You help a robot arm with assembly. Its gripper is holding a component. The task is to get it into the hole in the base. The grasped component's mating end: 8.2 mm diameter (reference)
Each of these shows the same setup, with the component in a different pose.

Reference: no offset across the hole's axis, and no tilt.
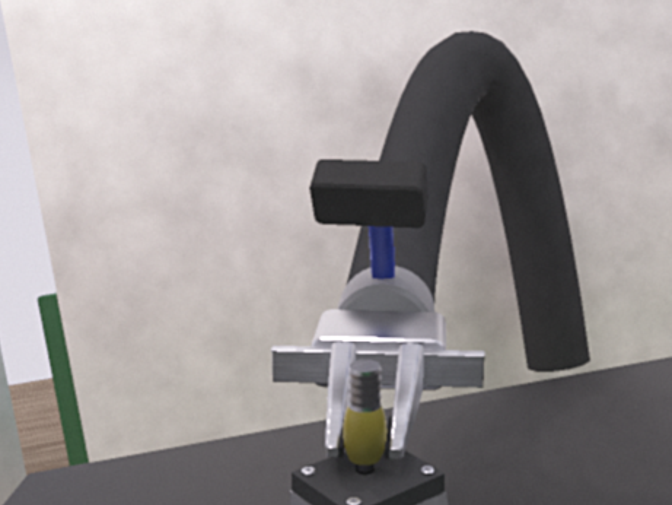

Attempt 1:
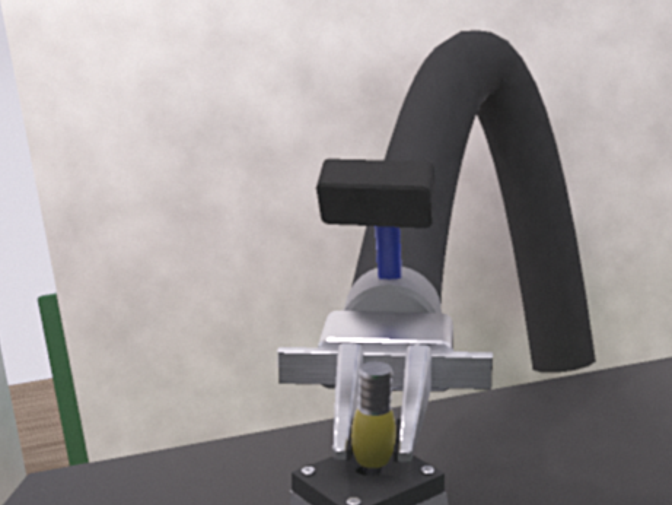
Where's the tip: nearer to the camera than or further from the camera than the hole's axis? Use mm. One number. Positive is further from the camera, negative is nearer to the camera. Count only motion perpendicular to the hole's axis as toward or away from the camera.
-4.7
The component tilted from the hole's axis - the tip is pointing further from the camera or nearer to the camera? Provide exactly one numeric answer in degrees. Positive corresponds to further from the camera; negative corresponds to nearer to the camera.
2
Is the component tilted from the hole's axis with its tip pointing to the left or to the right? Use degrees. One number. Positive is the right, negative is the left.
-2
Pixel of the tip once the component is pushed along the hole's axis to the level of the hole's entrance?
(372, 475)
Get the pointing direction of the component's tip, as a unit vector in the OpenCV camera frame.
[-0.04, 0.94, 0.33]
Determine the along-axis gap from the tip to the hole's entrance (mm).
2.4 mm

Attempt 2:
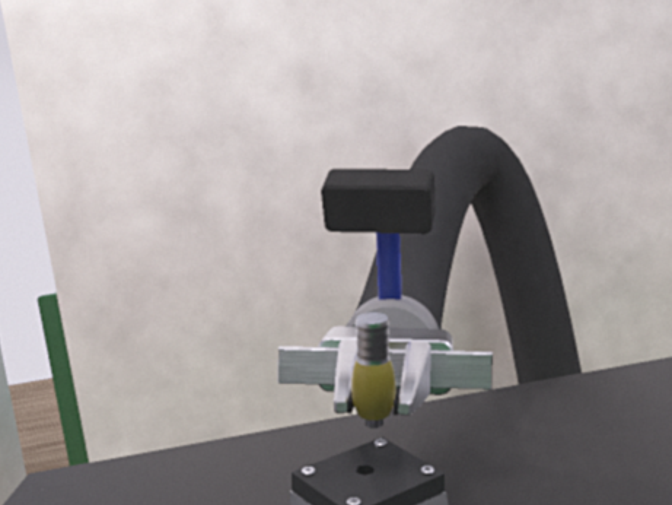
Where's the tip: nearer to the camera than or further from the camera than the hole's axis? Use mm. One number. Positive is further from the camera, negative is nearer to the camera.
-2.4
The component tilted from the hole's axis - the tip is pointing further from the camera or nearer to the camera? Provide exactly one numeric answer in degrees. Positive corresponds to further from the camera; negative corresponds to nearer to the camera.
0
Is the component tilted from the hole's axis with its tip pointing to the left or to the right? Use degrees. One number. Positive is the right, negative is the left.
1
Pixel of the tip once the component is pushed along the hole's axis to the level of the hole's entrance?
(374, 472)
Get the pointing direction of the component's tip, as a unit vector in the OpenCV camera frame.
[0.01, 0.96, 0.30]
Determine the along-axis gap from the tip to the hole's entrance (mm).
23.9 mm

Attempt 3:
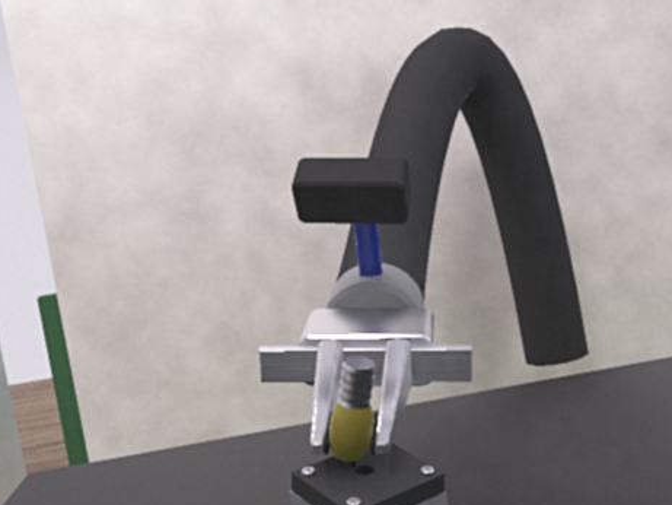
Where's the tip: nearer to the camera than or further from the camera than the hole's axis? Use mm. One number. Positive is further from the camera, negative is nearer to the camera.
0.9
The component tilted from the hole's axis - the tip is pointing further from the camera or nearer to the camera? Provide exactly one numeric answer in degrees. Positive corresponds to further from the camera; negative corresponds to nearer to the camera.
1
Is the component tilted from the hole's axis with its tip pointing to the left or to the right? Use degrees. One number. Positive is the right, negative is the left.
-7
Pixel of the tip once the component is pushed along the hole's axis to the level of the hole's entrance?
(346, 469)
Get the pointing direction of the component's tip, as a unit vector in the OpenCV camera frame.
[-0.13, 0.94, 0.30]
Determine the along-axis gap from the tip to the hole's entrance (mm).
2.5 mm

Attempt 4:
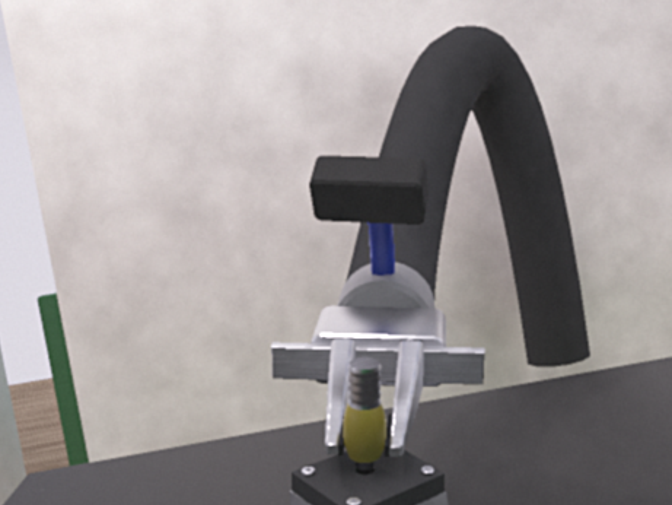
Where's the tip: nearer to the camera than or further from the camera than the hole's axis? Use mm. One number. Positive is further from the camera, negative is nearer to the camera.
0.0
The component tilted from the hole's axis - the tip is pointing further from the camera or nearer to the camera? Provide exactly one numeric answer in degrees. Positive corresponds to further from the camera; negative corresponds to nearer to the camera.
0
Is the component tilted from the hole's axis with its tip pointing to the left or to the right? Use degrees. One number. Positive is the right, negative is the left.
0
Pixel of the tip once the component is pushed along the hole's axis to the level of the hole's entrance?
(365, 469)
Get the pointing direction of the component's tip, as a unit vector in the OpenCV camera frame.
[0.00, 0.95, 0.30]
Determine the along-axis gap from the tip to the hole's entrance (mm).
2.0 mm

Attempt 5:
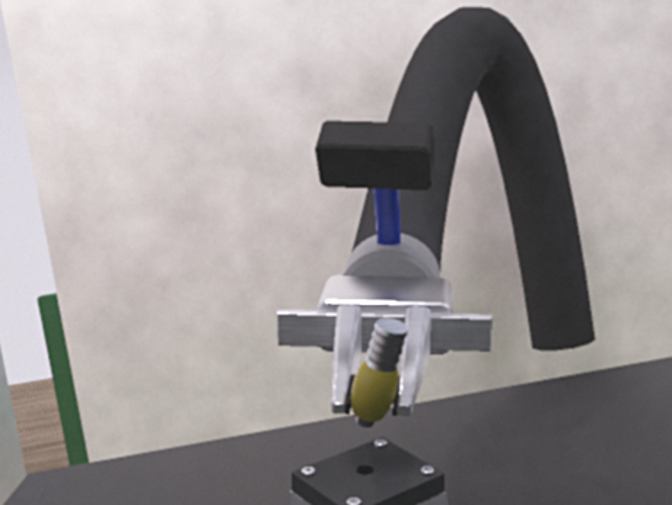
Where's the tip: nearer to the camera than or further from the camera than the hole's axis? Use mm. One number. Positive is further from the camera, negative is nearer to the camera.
1.8
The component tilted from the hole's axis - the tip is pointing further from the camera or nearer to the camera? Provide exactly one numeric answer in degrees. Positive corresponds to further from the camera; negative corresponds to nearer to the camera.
7
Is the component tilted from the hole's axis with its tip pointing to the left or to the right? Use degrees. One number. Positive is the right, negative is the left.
-13
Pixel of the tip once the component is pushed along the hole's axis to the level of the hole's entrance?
(364, 467)
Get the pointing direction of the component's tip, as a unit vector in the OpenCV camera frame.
[-0.24, 0.89, 0.39]
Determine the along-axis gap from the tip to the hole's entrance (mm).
22.7 mm

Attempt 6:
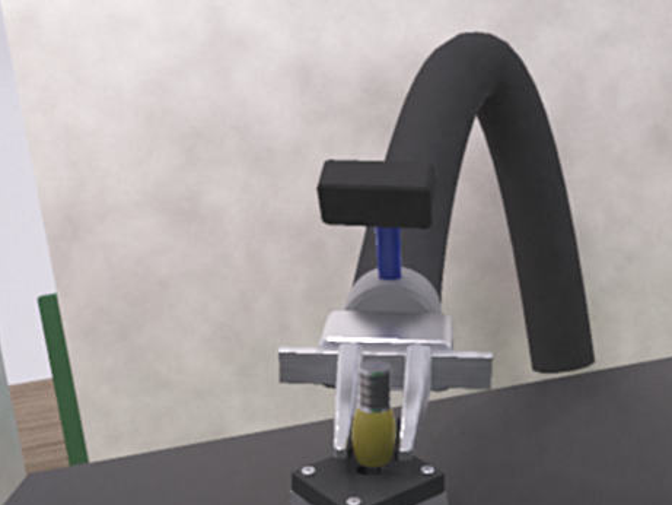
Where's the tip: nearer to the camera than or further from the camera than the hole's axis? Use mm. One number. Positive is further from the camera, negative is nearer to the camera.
-2.5
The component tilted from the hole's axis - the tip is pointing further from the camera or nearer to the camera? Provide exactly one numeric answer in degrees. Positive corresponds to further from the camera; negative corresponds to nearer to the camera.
-2
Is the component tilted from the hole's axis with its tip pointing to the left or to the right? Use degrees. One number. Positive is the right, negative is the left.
-1
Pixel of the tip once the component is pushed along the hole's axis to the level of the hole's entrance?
(373, 472)
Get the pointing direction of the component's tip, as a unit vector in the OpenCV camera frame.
[-0.02, 0.97, 0.26]
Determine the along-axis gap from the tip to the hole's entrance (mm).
0.9 mm

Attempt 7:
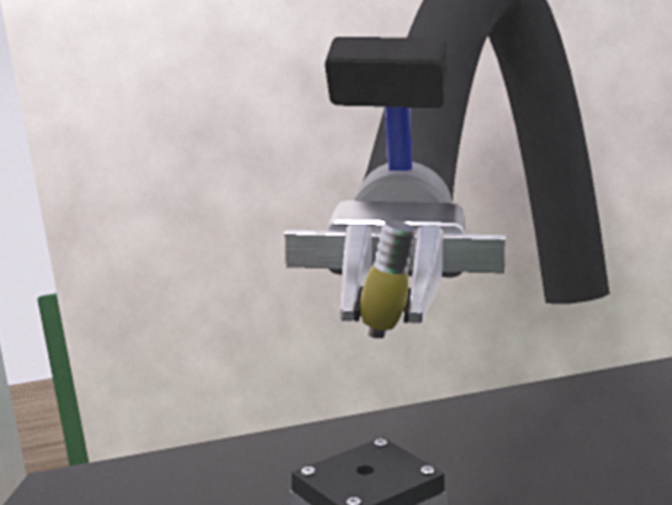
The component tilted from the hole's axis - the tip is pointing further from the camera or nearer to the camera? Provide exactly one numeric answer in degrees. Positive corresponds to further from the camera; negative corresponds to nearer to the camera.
1
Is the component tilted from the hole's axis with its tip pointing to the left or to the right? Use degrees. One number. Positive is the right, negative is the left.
-12
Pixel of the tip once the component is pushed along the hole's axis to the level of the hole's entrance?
(375, 469)
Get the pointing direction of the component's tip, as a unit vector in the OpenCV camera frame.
[-0.21, 0.93, 0.31]
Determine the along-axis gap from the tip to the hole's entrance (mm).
65.5 mm
